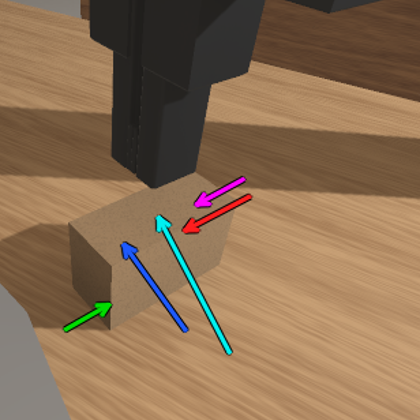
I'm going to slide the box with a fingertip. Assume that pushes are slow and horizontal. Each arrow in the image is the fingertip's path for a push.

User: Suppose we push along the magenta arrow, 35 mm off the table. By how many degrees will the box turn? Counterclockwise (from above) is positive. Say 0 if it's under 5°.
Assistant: 0
